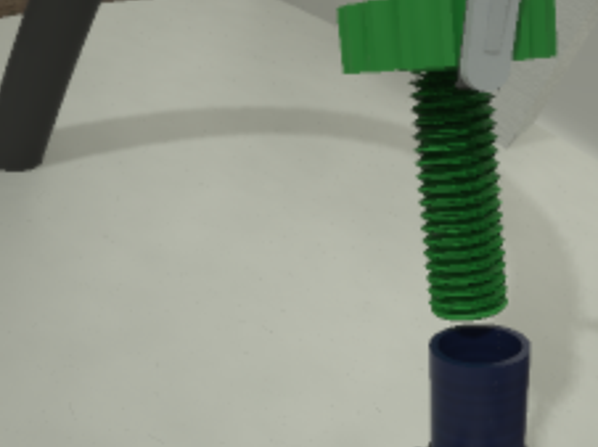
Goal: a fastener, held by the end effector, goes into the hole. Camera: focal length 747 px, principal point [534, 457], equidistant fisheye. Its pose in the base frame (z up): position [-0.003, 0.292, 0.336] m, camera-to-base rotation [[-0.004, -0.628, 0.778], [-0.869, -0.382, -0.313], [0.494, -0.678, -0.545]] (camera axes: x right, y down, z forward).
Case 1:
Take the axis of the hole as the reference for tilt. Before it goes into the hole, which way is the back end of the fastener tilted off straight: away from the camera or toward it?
The back end is tilted 2° away from the camera.

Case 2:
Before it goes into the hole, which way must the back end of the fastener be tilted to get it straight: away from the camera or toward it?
The back end must be tilted 2° toward the camera.

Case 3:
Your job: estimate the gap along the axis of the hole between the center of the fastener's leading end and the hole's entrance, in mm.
5 mm

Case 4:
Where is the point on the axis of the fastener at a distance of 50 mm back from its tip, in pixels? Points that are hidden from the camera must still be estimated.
[453, 108]

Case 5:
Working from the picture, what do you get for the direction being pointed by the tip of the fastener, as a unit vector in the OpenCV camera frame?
[0.04, 0.84, 0.54]

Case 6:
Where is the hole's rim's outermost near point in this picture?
[479, 363]

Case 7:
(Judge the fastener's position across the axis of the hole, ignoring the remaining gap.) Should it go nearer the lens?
Yes

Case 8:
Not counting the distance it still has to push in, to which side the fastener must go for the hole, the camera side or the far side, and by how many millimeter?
To the camera side, 11 mm.

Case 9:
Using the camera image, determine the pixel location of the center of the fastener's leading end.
[469, 307]

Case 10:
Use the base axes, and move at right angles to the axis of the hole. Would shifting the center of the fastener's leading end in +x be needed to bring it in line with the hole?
no

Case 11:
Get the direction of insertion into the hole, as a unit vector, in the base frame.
[-0.08, -0.44, -0.89]

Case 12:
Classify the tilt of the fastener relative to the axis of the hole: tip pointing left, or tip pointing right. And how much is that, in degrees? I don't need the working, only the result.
right, 6°

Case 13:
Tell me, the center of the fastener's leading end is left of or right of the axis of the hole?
left

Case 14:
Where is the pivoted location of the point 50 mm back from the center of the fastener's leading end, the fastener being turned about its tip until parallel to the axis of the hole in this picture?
[474, 108]

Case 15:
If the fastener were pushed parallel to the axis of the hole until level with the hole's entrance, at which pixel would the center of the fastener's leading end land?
[468, 324]

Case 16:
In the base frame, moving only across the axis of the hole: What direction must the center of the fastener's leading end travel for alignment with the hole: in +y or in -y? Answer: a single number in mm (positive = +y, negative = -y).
-3
